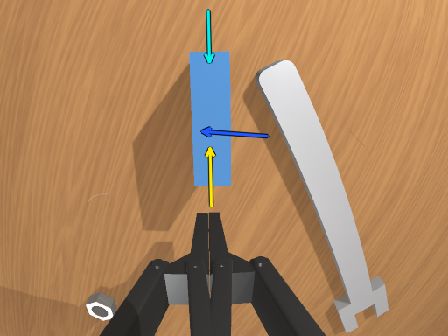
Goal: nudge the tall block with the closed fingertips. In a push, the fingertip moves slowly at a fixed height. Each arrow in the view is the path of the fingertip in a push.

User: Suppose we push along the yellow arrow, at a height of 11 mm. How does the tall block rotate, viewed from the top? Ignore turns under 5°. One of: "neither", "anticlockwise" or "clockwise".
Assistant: neither
